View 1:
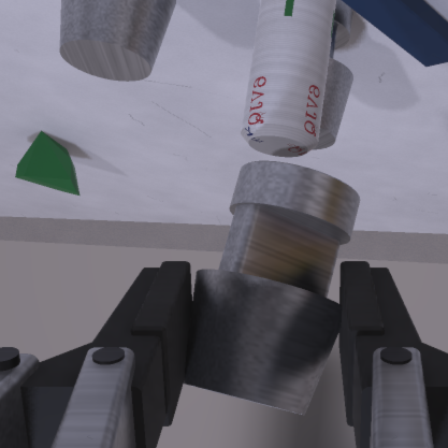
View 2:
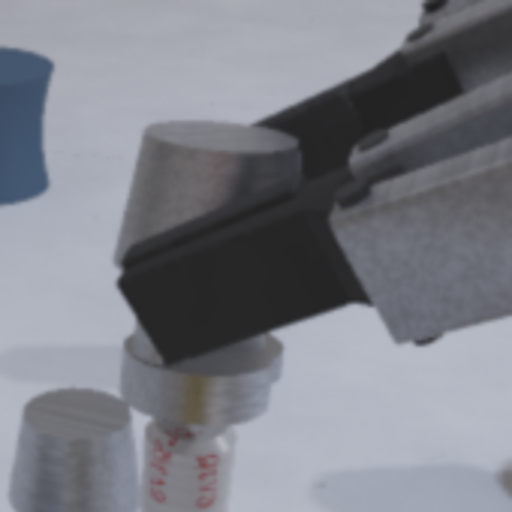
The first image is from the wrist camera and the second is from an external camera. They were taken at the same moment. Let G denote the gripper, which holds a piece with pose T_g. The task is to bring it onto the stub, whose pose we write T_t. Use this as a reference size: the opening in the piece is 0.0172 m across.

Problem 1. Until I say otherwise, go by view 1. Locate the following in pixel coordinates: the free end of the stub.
[278, 146]
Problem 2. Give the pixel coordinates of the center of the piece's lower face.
[300, 184]
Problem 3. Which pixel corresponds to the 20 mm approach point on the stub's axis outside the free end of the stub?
[264, 241]
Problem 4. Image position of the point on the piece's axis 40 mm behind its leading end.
[248, 381]
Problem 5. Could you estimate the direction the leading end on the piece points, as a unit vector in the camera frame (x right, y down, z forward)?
[0.25, -0.95, 0.21]
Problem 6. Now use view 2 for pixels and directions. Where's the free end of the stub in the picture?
[191, 423]
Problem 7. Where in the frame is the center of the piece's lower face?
[193, 398]
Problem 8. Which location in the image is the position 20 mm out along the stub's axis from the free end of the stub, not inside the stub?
[198, 316]
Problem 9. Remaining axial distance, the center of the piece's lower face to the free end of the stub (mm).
7.9 mm
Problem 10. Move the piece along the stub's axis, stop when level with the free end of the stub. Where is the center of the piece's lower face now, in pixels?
[190, 440]
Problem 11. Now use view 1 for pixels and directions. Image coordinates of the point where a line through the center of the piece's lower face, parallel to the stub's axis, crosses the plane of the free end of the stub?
[305, 147]
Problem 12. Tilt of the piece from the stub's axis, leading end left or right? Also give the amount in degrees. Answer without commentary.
Right, 7 deg
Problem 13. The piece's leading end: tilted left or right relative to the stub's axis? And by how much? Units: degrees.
Right, 7 deg
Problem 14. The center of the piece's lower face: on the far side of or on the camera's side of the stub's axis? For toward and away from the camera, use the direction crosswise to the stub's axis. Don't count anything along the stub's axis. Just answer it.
Camera's side
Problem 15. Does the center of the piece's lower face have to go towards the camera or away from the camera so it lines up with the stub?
Away
